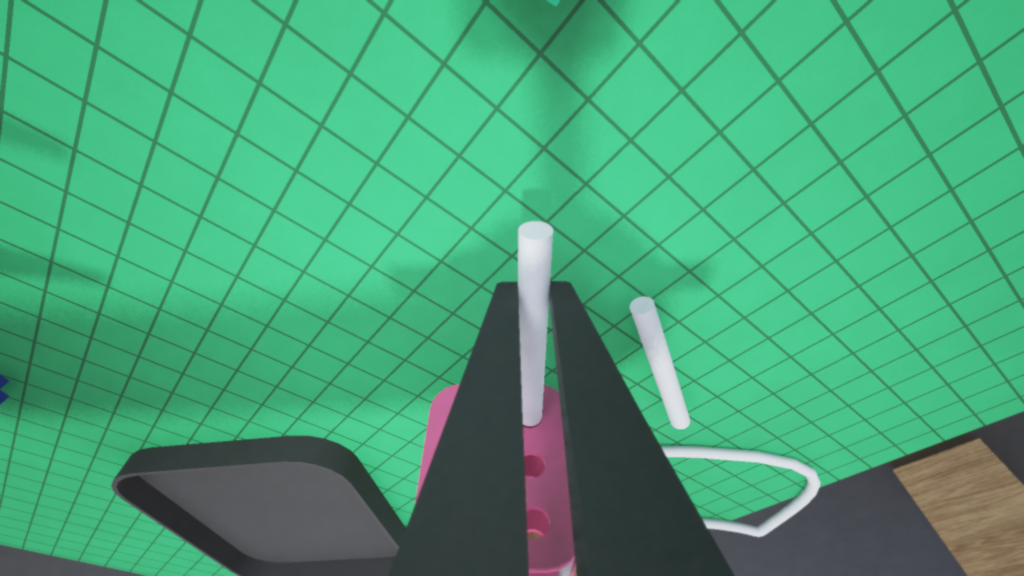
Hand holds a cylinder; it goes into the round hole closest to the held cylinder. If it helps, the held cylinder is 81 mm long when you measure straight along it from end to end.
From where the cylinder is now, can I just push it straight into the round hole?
Yes. It's lined up and straight, so push it straight in.
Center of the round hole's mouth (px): (529, 417)
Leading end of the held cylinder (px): (529, 415)
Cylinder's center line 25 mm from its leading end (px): (531, 372)
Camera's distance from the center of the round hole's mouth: 17.4 cm
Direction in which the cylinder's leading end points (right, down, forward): [0.02, 0.77, 0.63]
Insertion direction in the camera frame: [0.02, 0.77, 0.63]
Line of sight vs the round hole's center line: 34°
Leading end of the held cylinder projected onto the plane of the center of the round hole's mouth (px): (529, 417)
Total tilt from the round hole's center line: 0°
